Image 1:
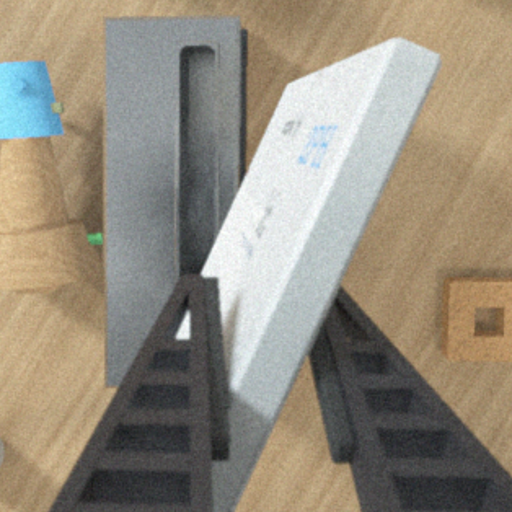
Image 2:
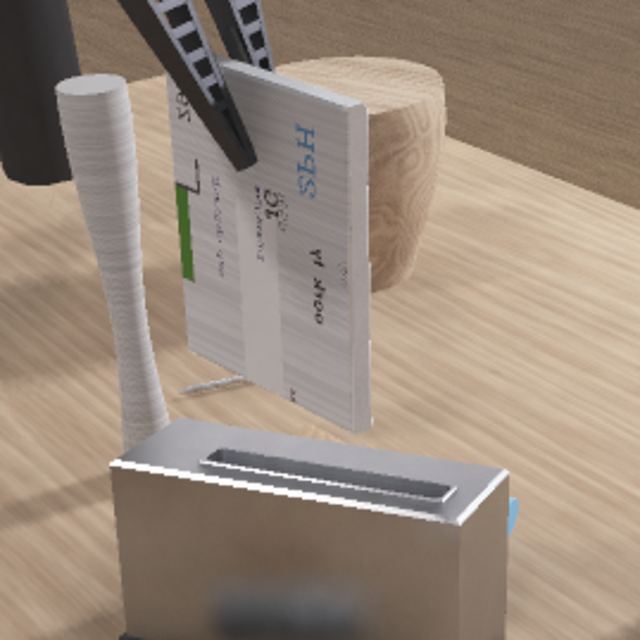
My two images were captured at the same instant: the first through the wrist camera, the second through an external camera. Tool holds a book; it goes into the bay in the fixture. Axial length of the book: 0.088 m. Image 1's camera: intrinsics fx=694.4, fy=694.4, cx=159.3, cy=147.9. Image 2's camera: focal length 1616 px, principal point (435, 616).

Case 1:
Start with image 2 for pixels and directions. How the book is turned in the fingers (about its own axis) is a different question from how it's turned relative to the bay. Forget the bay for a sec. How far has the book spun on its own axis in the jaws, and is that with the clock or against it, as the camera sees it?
24.0 degrees with the clock
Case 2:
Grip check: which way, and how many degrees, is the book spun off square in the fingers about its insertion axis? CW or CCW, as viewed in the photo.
CW 24.0°
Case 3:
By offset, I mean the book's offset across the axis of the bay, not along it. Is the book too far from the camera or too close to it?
Too close to the camera, by 7.9 mm.
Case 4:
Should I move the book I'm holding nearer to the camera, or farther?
I should move it farther.
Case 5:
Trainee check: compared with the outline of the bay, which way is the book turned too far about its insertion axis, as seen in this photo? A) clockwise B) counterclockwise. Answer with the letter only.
A
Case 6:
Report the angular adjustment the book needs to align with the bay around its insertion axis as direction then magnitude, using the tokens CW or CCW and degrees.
CCW 24.0
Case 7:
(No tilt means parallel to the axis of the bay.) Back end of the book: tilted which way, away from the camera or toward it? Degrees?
Toward the camera, 5.5°
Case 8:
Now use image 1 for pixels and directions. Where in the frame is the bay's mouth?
(196, 176)
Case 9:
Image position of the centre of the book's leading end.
(240, 222)
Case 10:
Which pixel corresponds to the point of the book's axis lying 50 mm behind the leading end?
(262, 259)
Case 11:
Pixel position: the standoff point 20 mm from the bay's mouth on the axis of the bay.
(191, 184)
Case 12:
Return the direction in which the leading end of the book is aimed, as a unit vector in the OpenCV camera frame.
[0.03, -0.03, 1.00]
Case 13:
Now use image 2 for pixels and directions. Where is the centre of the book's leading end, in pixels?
(276, 387)
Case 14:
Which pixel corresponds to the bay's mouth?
(325, 472)
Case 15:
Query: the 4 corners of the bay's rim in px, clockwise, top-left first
(203, 459), (219, 447), (453, 485), (439, 499)
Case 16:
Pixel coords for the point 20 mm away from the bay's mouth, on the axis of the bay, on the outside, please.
(323, 409)
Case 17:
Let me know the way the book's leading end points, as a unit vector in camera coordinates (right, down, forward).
[-0.01, 0.83, 0.56]
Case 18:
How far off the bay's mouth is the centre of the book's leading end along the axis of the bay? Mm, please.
30.0 mm
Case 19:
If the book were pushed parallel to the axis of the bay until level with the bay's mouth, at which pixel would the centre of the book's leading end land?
(281, 484)
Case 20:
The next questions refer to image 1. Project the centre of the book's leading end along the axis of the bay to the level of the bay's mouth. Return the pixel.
(241, 204)
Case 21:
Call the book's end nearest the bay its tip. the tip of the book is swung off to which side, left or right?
left
